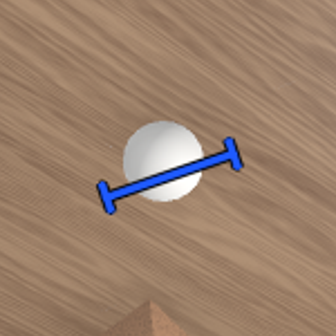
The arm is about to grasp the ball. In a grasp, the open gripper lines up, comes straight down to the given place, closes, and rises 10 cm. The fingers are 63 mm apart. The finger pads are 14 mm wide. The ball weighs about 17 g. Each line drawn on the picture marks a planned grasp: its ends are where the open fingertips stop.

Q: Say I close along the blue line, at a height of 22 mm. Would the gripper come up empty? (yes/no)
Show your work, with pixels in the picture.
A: Open fingertips: (106, 197) and (233, 153)
Way in: clear.
The fingers overlap it by 16 mm from their tips.
Width at the pads: 36 mm
Once gripped, the pads press on it about 10° from head-on.
Weight: about 17 g
Center of mass: (163, 161), 7 mm horizontally from the middle of where it's gripped
The pads can hold that.
Answer: no
